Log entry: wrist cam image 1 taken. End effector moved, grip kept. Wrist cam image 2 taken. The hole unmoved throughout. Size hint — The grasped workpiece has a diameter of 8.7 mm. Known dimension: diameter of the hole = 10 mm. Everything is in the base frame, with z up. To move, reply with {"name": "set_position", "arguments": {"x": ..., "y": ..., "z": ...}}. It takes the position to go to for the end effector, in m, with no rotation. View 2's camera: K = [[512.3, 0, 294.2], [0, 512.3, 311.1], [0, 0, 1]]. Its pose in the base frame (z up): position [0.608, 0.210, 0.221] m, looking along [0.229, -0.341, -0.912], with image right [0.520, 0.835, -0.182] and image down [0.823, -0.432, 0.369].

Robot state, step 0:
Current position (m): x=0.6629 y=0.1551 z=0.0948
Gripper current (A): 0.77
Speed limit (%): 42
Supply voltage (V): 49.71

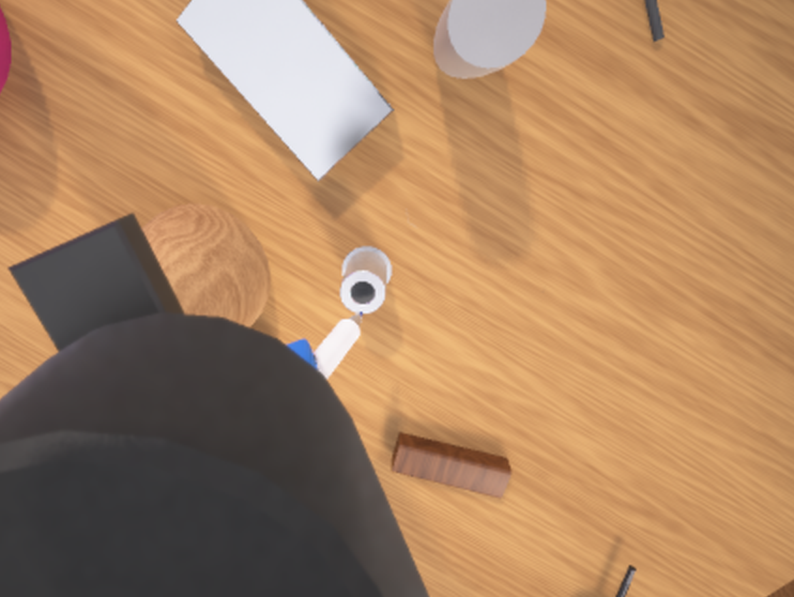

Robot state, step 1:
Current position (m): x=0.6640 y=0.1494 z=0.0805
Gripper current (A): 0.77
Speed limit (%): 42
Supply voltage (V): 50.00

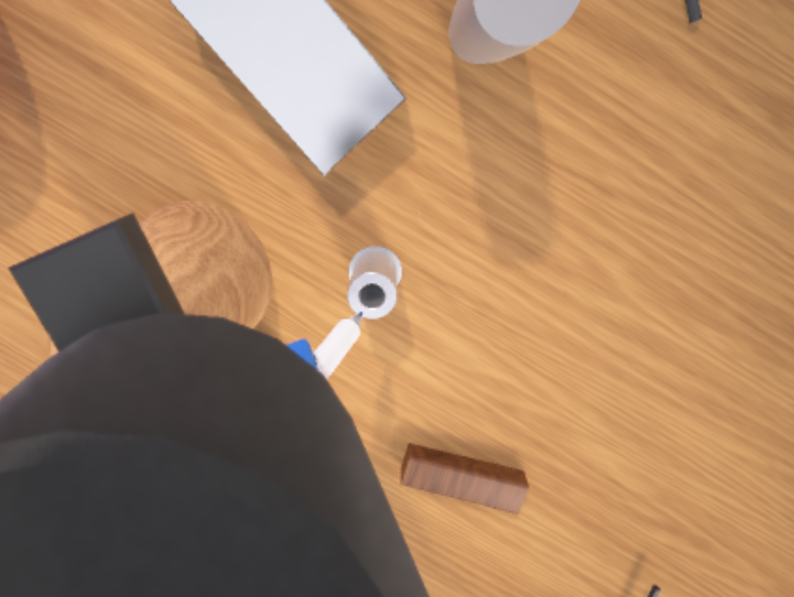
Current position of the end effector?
x=0.6640 y=0.1494 z=0.0805
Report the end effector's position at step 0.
x=0.6629 y=0.1551 z=0.0948
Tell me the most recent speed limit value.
42%
